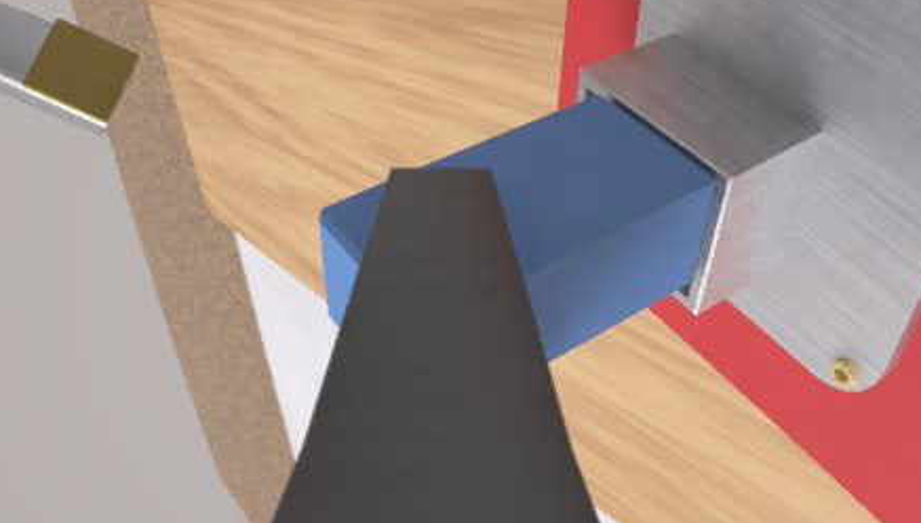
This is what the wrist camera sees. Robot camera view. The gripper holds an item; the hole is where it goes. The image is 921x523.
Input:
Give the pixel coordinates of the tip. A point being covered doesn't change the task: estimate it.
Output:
(650, 185)
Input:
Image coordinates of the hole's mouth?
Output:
(637, 192)
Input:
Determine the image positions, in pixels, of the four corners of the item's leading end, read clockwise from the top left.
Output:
(607, 100), (715, 179), (692, 271), (595, 190)
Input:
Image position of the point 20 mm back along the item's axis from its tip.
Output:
(537, 240)
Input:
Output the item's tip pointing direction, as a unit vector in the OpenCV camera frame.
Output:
[0.83, -0.39, 0.39]
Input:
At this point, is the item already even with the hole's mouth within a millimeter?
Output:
yes
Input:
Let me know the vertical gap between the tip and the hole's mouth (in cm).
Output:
0.0 cm
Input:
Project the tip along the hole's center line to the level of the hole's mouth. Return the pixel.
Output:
(651, 184)
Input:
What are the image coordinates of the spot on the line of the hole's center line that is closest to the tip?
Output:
(636, 193)
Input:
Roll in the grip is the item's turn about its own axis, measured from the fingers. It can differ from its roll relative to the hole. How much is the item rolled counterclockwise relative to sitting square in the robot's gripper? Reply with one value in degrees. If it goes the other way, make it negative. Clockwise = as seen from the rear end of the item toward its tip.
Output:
0
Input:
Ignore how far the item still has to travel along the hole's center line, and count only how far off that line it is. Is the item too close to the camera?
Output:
Yes.
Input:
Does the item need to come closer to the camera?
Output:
No.
